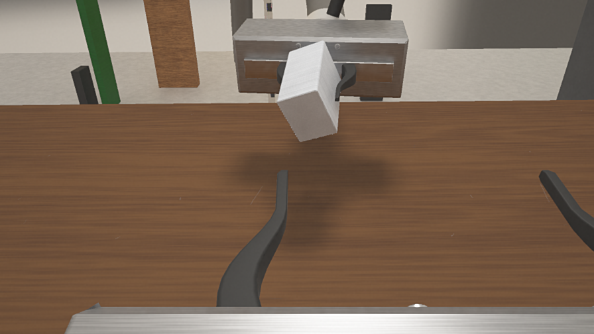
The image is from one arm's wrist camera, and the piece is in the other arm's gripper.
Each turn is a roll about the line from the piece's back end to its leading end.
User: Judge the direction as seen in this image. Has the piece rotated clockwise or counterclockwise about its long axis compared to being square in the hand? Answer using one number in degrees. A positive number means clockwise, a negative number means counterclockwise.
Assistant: -22
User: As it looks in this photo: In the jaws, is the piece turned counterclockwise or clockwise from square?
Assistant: Counterclockwise
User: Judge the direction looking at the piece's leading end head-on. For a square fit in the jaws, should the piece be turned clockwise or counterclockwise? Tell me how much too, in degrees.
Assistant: 22° clockwise
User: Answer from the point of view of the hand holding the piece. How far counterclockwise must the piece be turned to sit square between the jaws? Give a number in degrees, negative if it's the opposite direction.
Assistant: 22
